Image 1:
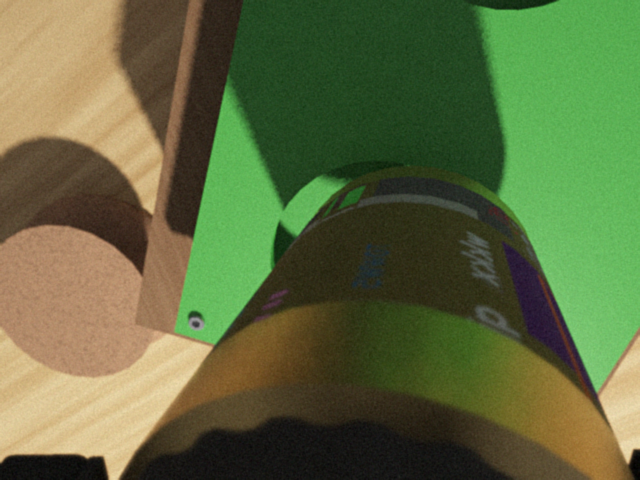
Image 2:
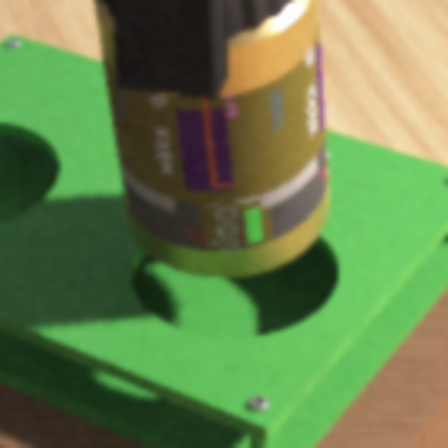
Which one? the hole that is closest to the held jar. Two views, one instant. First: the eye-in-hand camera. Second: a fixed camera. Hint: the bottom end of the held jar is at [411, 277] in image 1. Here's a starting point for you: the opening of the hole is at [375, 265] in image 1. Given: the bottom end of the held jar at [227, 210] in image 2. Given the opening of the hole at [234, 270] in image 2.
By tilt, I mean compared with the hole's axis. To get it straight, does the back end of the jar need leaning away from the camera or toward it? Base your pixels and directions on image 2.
Away from the camera
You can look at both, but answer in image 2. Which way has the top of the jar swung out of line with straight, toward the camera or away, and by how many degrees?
Toward the camera, 8°
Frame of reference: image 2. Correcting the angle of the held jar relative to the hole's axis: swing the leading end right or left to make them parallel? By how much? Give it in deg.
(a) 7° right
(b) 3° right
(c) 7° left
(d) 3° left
d
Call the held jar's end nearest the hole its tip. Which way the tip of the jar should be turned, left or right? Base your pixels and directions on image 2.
It should be turned to the left.
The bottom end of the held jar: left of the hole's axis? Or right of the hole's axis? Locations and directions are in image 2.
left
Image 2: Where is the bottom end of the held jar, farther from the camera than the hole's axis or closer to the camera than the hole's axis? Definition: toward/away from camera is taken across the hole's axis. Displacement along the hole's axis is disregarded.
farther
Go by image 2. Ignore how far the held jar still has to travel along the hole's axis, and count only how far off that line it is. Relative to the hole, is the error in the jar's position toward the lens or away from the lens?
Away from the lens
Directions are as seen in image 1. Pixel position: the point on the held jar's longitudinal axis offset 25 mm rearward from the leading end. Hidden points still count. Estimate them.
[403, 338]
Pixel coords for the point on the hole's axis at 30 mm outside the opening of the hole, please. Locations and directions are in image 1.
[377, 331]
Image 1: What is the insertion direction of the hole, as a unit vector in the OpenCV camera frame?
[0.09, -0.37, 0.92]
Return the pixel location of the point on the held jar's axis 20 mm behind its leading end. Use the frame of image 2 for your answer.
[221, 151]
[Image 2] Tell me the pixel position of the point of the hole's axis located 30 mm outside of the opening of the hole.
[230, 173]
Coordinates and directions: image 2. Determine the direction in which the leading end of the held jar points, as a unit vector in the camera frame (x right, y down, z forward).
[0.17, 0.74, 0.65]
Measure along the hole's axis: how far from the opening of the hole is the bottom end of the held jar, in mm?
13 mm
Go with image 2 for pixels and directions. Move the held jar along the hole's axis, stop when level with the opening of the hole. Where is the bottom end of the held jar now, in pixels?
[229, 250]
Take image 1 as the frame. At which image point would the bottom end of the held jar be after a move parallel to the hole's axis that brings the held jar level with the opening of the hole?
[407, 254]
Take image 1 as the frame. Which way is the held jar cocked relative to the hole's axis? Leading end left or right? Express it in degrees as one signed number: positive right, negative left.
+8
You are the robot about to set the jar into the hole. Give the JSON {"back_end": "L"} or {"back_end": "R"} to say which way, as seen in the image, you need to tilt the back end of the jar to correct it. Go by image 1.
{"back_end": "R"}
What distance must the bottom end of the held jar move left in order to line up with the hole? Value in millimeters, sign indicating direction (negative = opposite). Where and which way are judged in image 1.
+8
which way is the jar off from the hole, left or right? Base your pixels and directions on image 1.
right
